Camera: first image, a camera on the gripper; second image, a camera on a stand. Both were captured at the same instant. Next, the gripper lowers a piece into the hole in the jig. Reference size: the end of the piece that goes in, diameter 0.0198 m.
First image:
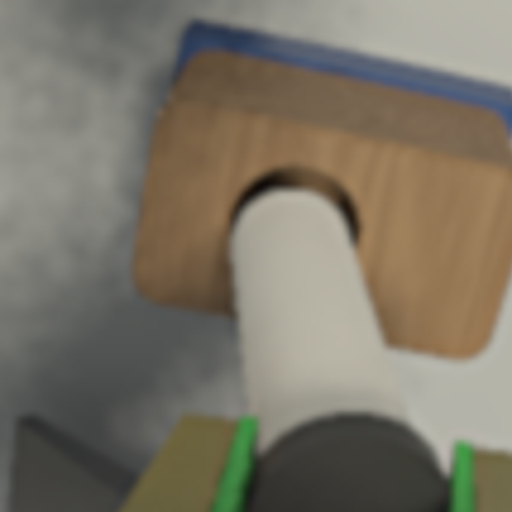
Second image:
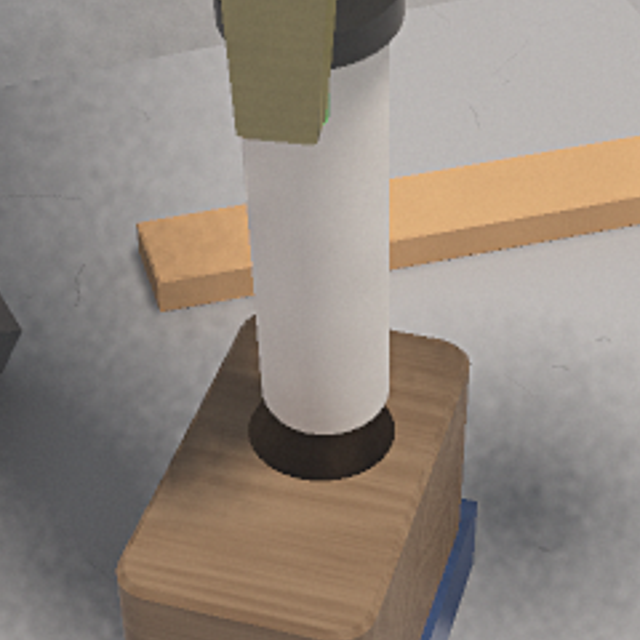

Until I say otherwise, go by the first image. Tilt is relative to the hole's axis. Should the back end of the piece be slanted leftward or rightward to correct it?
It should be slanted leftward.
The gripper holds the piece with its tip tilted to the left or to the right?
The tip is tilted to the left.
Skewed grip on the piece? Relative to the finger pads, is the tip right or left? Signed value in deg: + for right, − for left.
-12.6
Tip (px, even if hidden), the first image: [289, 242]
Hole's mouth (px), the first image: [294, 227]
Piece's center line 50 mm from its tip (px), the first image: [322, 395]
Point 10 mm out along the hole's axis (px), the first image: [292, 250]
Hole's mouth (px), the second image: [321, 429]
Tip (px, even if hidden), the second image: [326, 389]
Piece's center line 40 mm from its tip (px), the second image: [318, 201]
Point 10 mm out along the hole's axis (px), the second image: [321, 382]
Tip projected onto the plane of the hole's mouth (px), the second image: [326, 427]
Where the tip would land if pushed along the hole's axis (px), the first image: [291, 224]
